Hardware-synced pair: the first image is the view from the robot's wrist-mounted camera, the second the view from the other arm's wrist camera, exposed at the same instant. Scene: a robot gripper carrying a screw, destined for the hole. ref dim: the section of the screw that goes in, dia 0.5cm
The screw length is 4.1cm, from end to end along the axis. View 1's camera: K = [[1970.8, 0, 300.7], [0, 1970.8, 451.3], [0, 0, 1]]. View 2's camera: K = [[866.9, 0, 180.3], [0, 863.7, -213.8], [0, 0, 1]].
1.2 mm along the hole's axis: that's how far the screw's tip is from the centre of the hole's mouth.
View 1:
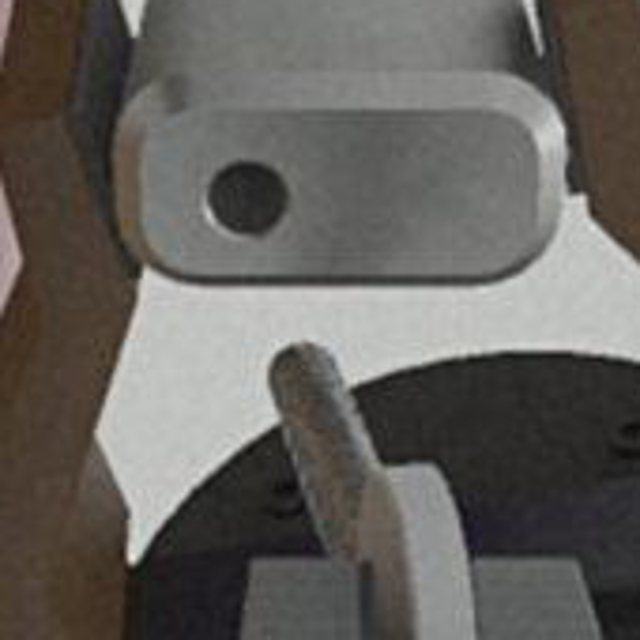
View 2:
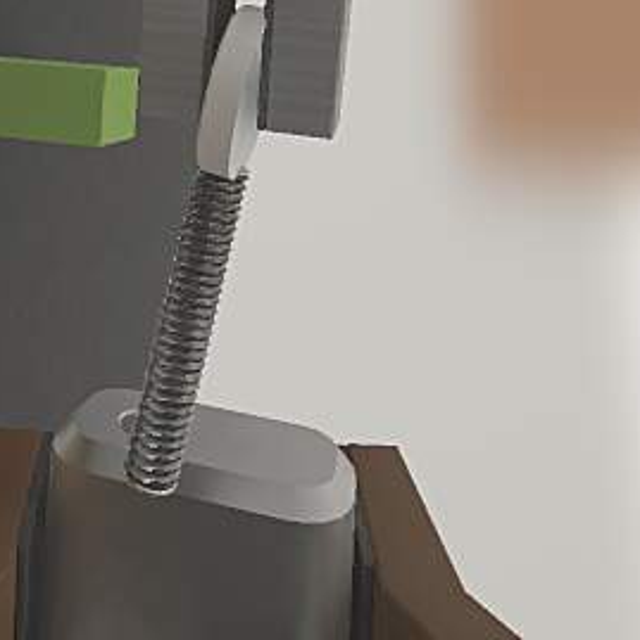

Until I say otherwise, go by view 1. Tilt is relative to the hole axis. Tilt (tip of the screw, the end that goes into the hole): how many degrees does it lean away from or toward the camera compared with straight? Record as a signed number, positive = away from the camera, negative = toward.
1.7°

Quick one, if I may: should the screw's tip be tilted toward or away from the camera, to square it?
Toward

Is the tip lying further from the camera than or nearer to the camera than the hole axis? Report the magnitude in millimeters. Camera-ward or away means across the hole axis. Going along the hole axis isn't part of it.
11.9 mm further

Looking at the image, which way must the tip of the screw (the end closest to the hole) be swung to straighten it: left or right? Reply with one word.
right

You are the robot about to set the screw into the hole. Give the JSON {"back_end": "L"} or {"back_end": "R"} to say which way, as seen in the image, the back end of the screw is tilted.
{"back_end": "R"}

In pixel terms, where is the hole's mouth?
(247, 200)

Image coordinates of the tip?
(301, 372)

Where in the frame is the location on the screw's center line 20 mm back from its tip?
(359, 525)

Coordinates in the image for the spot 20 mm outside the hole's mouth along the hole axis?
(239, 344)

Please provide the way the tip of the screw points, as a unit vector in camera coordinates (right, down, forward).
[-0.17, -0.48, 0.86]

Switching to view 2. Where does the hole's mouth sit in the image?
(145, 422)

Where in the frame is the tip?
(148, 479)

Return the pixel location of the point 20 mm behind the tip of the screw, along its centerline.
(206, 238)

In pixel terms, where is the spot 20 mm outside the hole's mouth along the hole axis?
(163, 209)

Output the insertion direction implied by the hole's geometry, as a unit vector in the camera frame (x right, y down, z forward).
[-0.09, 0.97, -0.22]

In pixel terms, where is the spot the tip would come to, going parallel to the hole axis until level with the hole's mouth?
(147, 495)

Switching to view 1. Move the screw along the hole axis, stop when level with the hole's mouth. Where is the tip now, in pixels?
(301, 363)
